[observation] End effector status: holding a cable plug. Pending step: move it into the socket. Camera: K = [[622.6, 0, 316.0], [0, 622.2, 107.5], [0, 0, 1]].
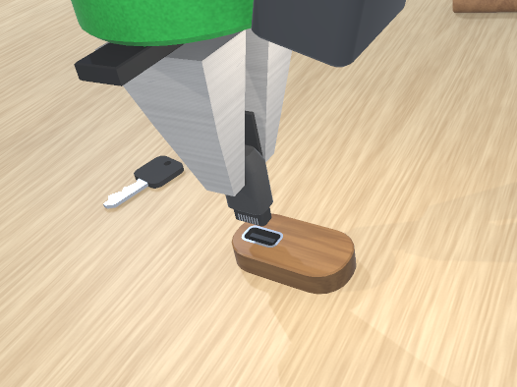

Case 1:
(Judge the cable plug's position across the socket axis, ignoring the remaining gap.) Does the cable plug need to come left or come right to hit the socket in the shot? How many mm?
Right, 2 mm

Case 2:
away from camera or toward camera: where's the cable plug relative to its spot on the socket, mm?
away from camera, 2 mm

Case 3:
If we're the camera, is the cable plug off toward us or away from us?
away from us

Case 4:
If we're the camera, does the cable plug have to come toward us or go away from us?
toward us
